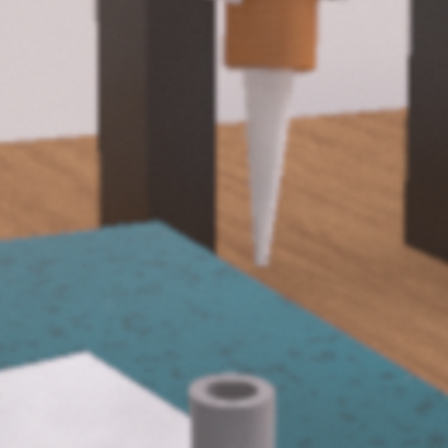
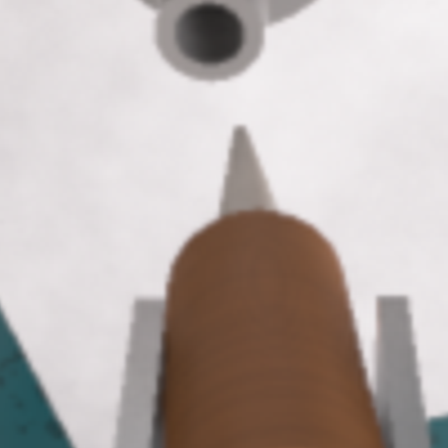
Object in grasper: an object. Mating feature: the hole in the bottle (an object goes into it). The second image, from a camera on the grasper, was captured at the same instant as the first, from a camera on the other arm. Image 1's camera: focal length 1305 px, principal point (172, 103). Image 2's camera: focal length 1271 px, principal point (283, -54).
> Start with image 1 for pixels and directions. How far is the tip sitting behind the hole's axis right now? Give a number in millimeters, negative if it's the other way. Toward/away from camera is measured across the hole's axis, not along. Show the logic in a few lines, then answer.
Image 1: tip at (261, 265), hole at (231, 390)
Image 2: tip at (240, 132), hole at (209, 34)
Let g be the gap along the axis, d the offset away from image 1's camera, and s the offset to the right in image 1
s ≈ 6.2 mm
In image 1 it looks 26.2 mm out along the axis: 0.93 g + 0.38 d = 26.2
In image 2 it looks 13.5 mm out along the axis: 0.5 g - 0.85 d + 0.15 s = 13.5
Solving: g = 27.6 mm, d = 1.4 mm
Answer: +1.4

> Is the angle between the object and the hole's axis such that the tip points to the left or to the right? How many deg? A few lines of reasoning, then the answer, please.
Tip at (261, 265)
50 mm back along its center line: (270, 31)
If it were straight, that would be at (262, 32)
The difference has a component of 8.3 px to the right
At about 4.75 px/mm, that's 8.3 / 4.75 = 1.7 mm
Its back end leans asin(1.7 / 50) = 2° that way, so its tip points to the left
Answer: 2° left

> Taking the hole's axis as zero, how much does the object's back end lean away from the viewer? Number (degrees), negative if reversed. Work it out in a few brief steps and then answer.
If it were straight, the object would be seen about 73° from end-on
It's seen about 84° from end-on
Its back end leans 84 - 73 = 11° away from the viewer, so its tip points toward the viewer
Answer: +11

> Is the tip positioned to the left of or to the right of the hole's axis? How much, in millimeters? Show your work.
Tip at (261, 265), hole at (231, 390)
Gap along the axis ≈ 27.7 mm
Pushed straight in, it lands at (260, 388)
Its miss has a component of 28.5 px to the right
Scale that way ≈ 4.62 px/mm
Offset = 28.5 / 4.62 = 6.2 mm
Answer: 6.2 mm right
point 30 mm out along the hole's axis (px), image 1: (232, 256)
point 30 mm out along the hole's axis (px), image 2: (195, 138)
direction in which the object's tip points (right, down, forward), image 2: [-0.07, -0.28, 0.96]
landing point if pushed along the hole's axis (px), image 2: (248, 37)
